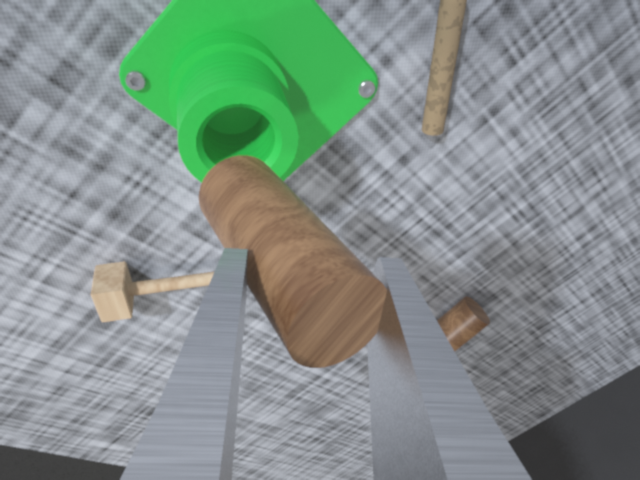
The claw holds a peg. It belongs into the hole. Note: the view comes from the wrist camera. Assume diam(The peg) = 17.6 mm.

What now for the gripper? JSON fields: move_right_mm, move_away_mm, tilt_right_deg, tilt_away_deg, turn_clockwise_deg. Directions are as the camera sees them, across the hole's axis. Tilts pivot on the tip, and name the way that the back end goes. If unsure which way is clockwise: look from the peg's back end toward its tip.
{"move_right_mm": 2.5, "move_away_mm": 0.2, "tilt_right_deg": -15, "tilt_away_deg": 5, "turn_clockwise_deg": 0}
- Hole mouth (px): (239, 143)
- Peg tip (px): (238, 193)
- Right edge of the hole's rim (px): (275, 137)
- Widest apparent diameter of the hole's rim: 73 px
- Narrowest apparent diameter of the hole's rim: 64 px
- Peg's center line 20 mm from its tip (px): (275, 240)
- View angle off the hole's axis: 30°
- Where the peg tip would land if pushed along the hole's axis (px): (229, 144)
